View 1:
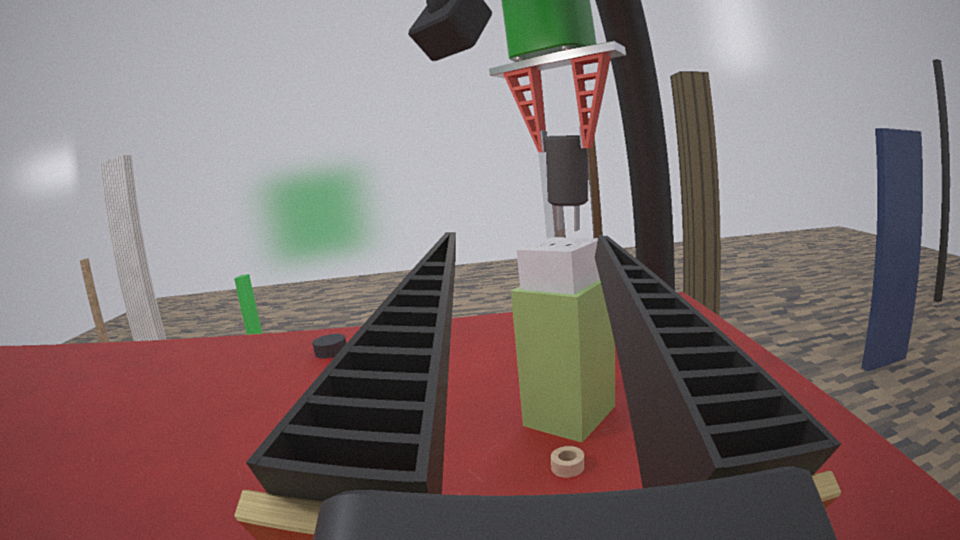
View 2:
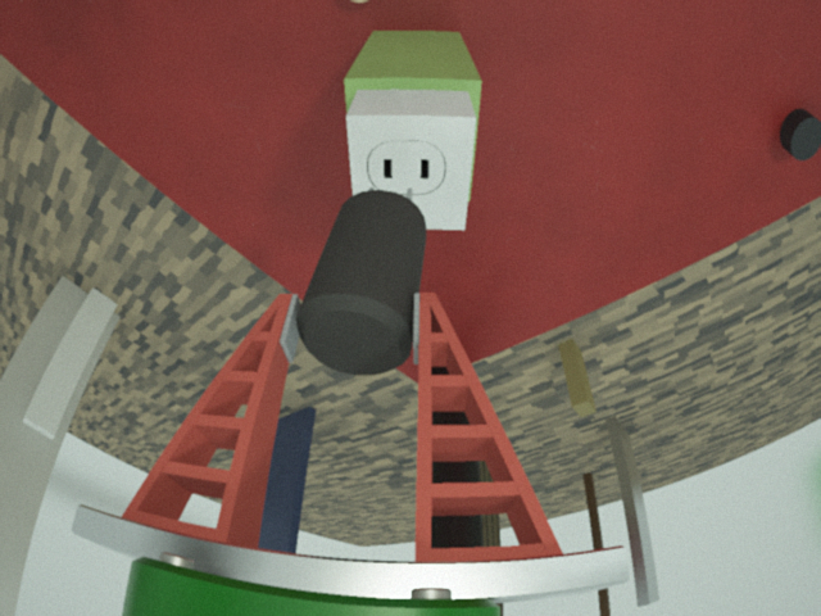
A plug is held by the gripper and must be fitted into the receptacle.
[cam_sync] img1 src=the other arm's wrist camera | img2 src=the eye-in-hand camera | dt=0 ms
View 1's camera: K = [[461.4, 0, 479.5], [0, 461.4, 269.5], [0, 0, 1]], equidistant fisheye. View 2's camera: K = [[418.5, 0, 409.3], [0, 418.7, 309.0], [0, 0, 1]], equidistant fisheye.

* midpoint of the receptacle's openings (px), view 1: (560, 244)
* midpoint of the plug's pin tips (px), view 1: (568, 230)
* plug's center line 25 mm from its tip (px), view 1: (568, 193)
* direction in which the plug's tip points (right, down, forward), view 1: [0.06, 0.96, 0.28]
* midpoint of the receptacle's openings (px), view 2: (406, 168)
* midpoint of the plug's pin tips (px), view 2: (391, 195)
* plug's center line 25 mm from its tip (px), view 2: (379, 239)
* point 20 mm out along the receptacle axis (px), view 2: (404, 200)
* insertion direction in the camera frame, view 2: [0.03, -0.74, 0.67]
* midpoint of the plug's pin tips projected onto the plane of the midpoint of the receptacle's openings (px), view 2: (393, 181)
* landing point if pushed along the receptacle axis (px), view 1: (569, 243)
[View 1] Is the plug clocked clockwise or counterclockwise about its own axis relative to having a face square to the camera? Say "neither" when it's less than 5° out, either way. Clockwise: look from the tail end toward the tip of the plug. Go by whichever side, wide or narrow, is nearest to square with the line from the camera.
clockwise
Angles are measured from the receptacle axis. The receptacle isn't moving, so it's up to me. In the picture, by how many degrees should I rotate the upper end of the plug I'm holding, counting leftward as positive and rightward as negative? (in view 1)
4°
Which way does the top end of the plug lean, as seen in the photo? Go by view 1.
Right
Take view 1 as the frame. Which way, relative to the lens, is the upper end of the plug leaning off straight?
Toward the lens
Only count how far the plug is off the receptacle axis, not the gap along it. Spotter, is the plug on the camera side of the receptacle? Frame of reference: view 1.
No
